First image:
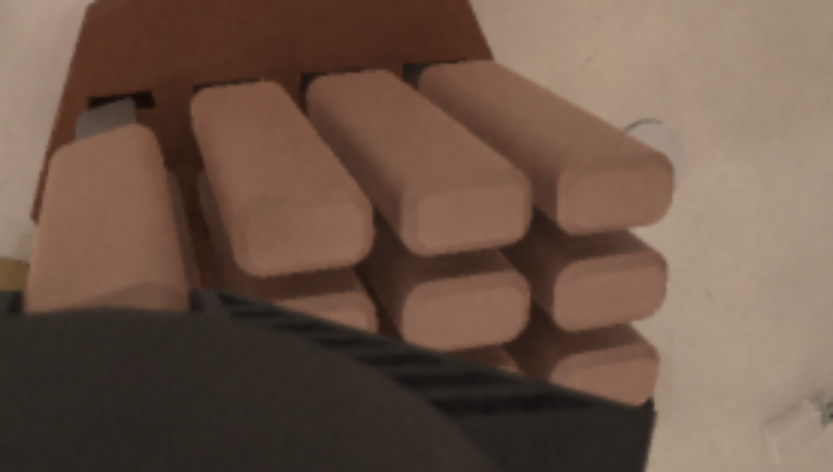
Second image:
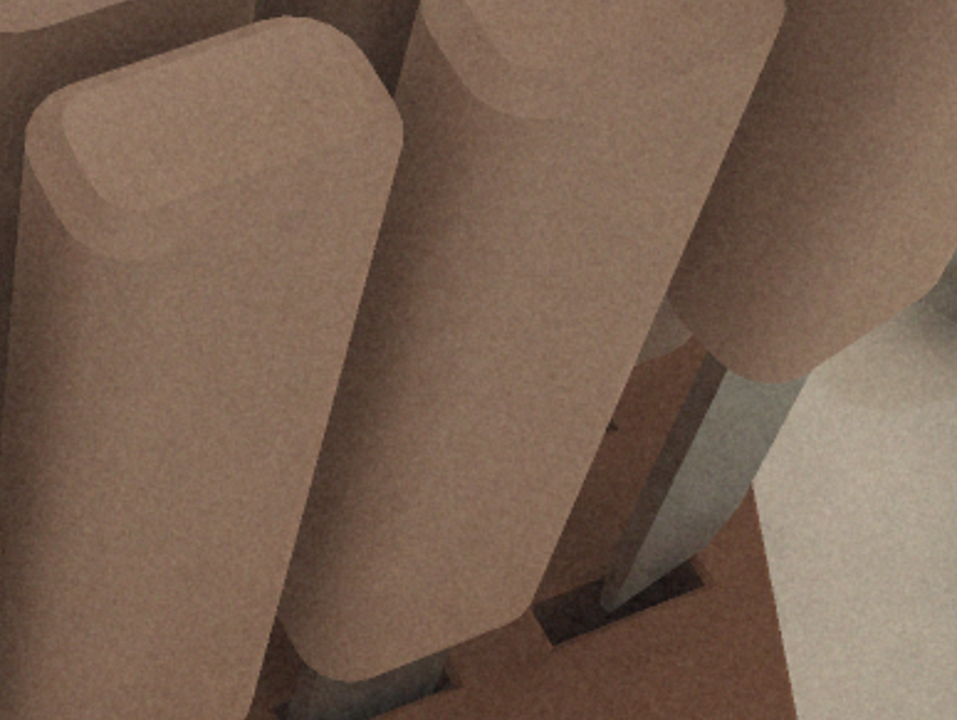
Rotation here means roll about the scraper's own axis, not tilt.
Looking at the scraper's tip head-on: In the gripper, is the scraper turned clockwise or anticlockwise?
Clockwise

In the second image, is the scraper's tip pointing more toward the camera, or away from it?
Away

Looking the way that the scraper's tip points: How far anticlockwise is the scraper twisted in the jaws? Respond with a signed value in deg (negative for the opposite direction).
18

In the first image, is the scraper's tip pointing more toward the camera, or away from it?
Away
